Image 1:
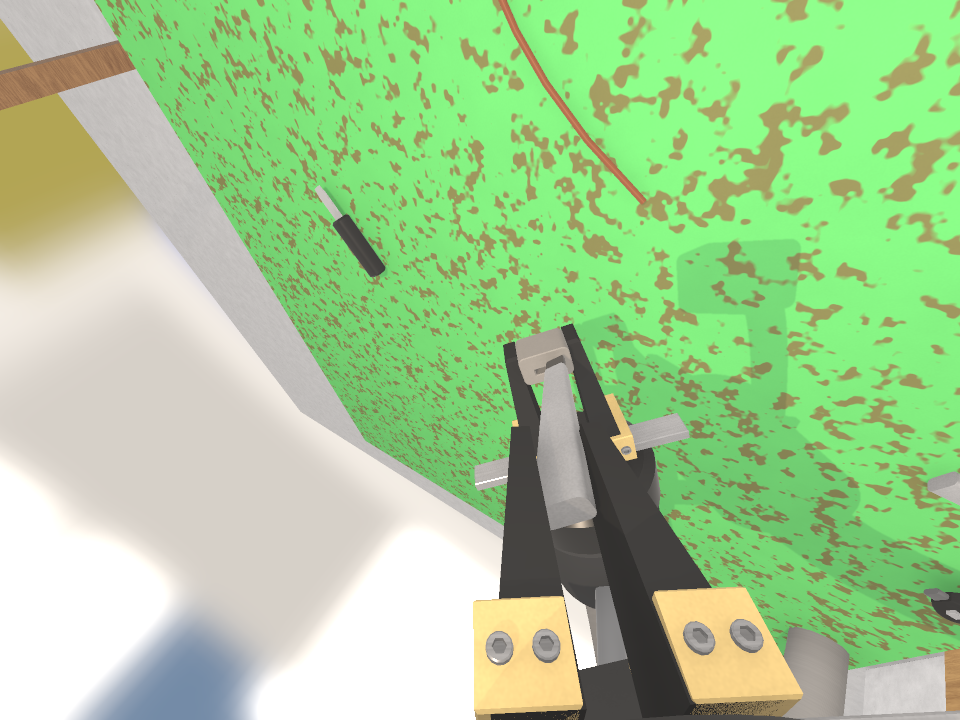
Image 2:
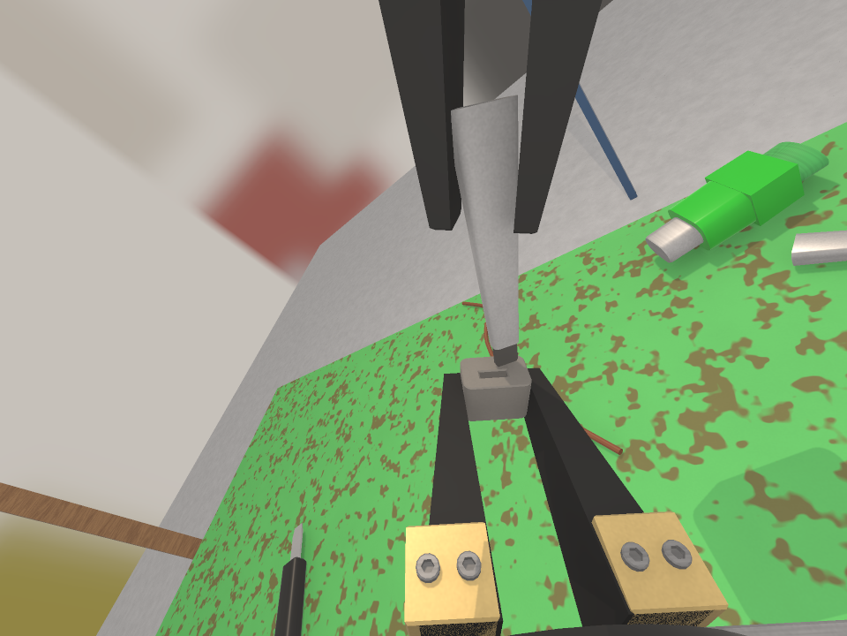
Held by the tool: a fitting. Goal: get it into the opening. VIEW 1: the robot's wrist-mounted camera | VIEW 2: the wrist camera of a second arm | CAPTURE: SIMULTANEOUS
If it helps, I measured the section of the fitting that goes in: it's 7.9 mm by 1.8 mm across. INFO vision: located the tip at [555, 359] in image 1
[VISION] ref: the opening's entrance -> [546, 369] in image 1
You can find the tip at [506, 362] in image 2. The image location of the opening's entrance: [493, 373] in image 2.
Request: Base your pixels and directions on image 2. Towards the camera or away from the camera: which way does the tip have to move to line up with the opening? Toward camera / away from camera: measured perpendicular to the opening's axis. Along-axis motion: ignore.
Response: towards

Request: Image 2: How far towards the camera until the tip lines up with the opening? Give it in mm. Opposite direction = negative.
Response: 5

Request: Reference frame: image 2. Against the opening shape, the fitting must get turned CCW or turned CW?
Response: CW

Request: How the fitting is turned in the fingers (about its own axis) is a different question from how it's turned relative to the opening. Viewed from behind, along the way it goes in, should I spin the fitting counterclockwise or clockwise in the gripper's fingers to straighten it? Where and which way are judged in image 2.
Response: clockwise

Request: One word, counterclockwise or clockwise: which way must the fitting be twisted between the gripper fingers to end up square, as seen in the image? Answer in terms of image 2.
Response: clockwise

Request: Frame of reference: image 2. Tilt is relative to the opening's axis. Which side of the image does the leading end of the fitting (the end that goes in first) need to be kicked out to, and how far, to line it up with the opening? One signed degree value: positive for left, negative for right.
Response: 8°

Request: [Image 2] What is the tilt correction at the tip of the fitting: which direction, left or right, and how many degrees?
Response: Left, 8°

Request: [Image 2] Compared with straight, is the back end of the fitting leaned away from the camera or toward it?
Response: Away from the camera

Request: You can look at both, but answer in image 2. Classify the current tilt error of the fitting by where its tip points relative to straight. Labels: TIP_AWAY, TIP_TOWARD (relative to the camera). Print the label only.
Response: TIP_TOWARD

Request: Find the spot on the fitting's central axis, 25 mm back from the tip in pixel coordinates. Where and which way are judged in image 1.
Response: [557, 395]

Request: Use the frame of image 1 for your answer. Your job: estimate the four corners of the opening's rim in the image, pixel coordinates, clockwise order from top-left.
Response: [535, 370], [555, 364], [556, 369], [536, 375]

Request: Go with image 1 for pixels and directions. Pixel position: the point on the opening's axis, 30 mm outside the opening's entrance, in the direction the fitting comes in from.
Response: [558, 417]

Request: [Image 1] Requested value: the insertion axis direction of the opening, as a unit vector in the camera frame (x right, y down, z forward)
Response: [-0.02, -0.57, 0.82]

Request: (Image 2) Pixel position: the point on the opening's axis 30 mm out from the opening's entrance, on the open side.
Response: [498, 296]

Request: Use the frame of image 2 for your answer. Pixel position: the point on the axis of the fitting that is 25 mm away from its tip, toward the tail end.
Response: [499, 298]

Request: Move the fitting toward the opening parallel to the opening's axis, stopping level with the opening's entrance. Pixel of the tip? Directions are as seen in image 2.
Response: [506, 363]

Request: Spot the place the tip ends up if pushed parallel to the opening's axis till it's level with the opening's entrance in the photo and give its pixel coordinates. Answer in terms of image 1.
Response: [555, 358]

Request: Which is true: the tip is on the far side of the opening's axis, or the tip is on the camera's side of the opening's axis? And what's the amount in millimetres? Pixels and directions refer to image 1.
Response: 4 mm to the camera's side

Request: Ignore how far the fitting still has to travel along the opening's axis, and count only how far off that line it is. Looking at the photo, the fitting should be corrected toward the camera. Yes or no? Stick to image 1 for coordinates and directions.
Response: No
